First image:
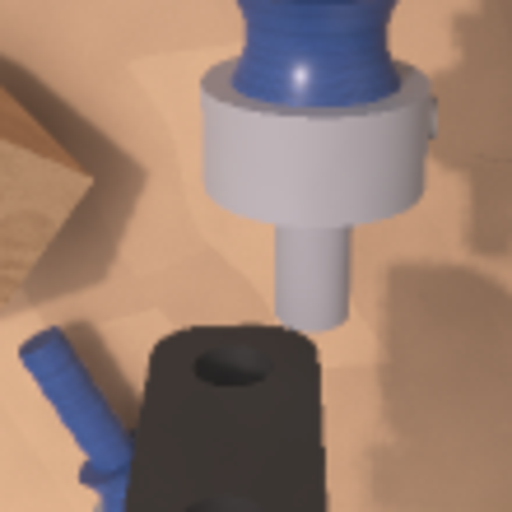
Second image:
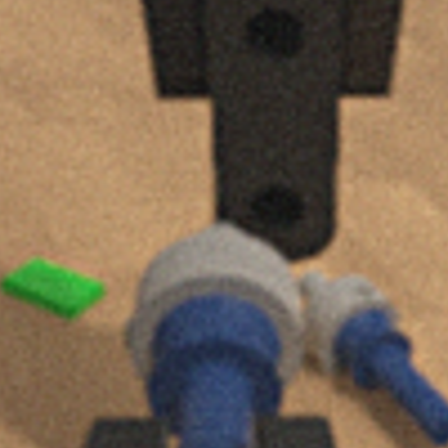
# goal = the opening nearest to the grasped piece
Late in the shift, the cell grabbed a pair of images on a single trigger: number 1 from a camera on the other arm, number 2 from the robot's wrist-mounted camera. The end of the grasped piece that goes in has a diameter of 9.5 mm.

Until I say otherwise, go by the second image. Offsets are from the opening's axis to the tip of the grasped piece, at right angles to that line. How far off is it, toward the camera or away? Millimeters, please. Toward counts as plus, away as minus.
-4.1 mm
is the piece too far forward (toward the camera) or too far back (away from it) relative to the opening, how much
too far back, 4.1 mm
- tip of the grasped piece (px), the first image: x=312, y=314
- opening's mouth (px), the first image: x=233, y=366
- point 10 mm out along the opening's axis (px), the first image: x=231, y=296
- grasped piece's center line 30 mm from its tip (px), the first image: x=315, y=90
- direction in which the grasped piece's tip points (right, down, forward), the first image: [0.00, 0.78, 0.62]
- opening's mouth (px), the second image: x=276, y=210
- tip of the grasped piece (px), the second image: x=219, y=246
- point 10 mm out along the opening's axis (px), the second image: x=277, y=239
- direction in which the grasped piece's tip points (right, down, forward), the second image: [-0.02, -0.61, 0.79]
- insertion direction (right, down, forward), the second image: [-0.02, -0.62, 0.78]
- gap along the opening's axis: 5.3 mm
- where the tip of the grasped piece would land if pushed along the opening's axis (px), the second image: x=219, y=231
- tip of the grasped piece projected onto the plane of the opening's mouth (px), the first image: x=311, y=350
